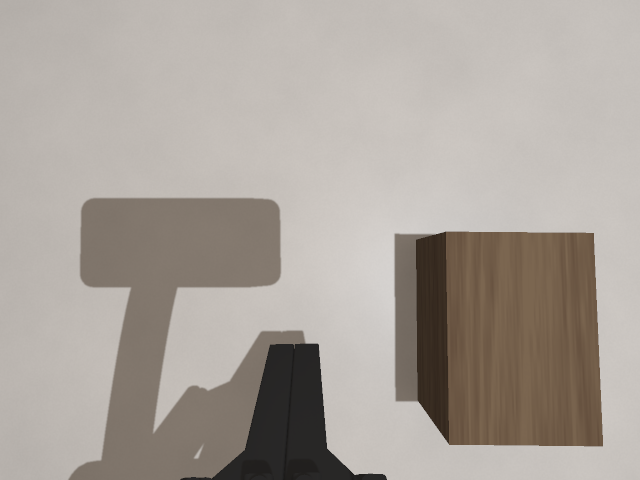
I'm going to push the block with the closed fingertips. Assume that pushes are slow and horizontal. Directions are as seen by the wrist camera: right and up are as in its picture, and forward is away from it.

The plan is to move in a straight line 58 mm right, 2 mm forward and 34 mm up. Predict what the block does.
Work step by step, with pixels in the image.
The push goes from (295, 358) to (457, 262).
In the image, it goes mostly right.
The center of mass is at (494, 326).
The push's line passes above the center of mass.
Pushing right, above the center of mass, turns it clockwise.
Answer: It slides, and turns clockwise by about 15° (seen from above).

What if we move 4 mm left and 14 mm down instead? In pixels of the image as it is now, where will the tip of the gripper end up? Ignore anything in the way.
(284, 398)
